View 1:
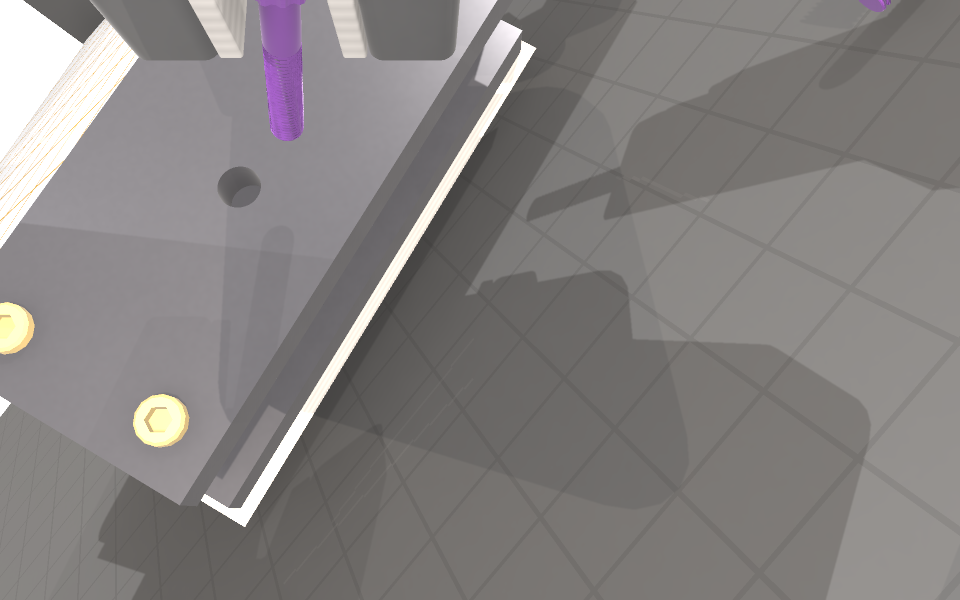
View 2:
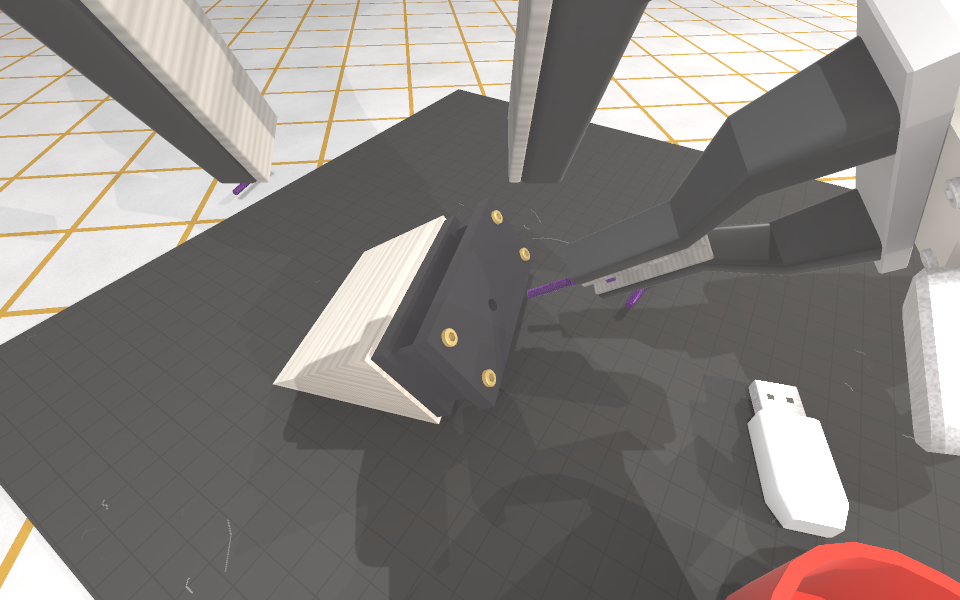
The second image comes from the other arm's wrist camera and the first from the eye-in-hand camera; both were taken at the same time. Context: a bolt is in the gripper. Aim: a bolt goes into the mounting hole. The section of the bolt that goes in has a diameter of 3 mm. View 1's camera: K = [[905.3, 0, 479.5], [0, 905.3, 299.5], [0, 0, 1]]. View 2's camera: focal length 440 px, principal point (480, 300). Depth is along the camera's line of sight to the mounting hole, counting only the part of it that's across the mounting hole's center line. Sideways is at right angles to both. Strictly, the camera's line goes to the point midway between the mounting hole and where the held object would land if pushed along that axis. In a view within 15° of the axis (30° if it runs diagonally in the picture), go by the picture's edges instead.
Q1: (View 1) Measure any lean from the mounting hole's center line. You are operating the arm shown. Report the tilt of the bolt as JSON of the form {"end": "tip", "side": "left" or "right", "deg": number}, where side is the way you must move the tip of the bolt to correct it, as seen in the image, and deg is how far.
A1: {"end": "tip", "side": "right", "deg": 10}
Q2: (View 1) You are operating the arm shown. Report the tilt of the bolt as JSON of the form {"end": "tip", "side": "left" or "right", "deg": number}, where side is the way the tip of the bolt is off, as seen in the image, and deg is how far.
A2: {"end": "tip", "side": "left", "deg": 10}
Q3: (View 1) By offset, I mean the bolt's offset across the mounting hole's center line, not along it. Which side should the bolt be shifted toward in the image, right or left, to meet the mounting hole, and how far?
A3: Left, 7 mm
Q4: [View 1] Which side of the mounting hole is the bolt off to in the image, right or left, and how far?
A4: Right, 7 mm
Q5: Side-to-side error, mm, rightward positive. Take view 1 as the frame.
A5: 7 mm
